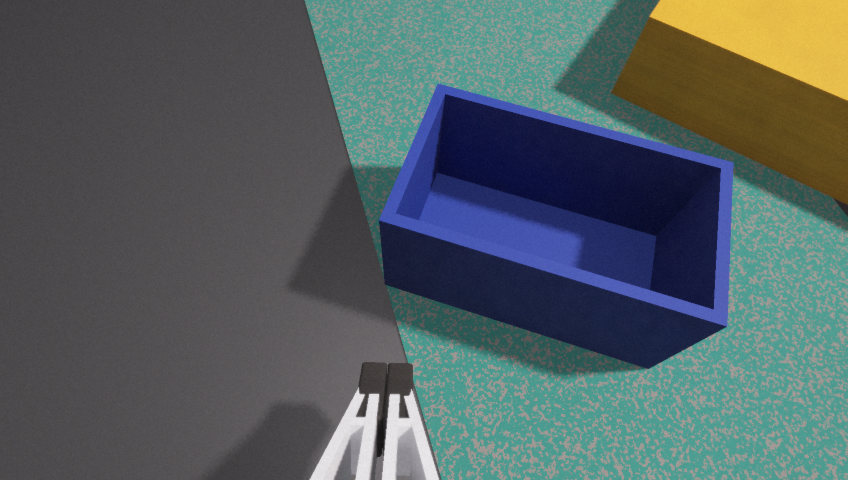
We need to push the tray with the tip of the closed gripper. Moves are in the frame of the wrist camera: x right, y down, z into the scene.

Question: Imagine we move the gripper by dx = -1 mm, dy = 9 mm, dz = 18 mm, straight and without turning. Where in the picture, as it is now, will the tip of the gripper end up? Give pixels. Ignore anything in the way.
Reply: (389, 394)

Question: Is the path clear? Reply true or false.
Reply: true

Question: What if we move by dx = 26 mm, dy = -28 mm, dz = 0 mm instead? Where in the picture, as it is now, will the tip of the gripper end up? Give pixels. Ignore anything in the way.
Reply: (478, 281)
